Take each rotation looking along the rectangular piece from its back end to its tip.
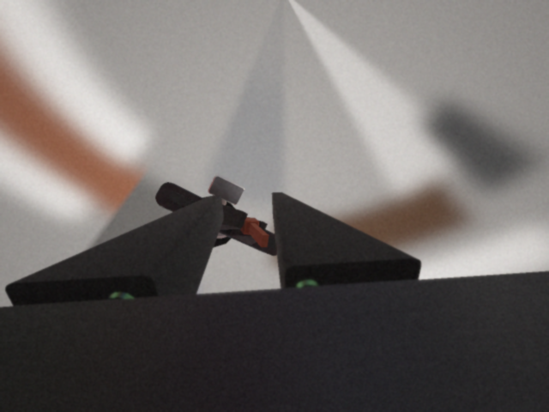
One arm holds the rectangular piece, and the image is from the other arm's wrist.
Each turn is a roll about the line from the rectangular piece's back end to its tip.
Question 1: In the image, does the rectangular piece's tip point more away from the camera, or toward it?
Toward

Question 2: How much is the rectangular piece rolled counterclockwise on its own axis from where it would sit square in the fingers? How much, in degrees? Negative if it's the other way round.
-22
